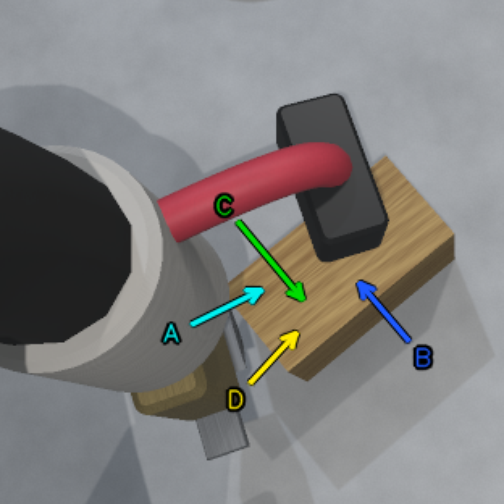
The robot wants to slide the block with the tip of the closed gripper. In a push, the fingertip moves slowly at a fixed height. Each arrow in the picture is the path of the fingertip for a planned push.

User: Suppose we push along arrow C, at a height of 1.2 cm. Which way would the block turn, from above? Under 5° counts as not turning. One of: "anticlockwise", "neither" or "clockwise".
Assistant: anticlockwise
